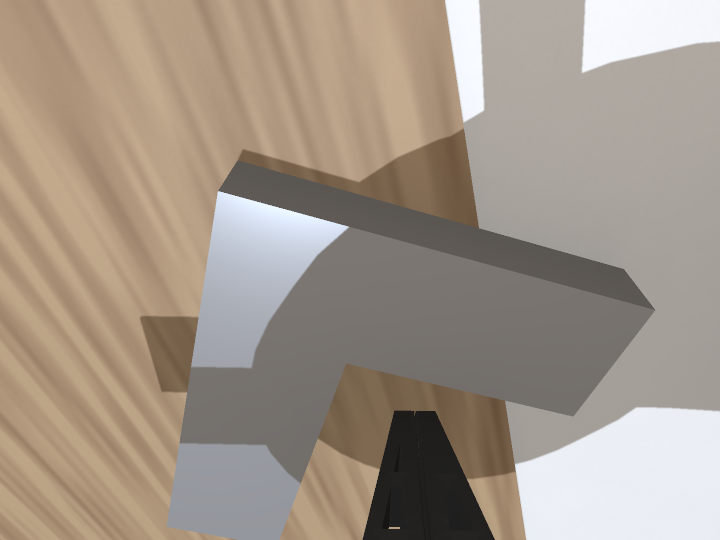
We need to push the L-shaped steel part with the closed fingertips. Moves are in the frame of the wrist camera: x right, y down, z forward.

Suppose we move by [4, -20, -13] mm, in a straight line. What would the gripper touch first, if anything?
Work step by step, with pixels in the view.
Path of the gripper's tip: [413, 423] to [441, 338]
Height above the table: 7 mm to 7 mm
After 13 mm, a finger hits the L-shaped steel part at [458, 386].
Answer: The L-shaped steel part
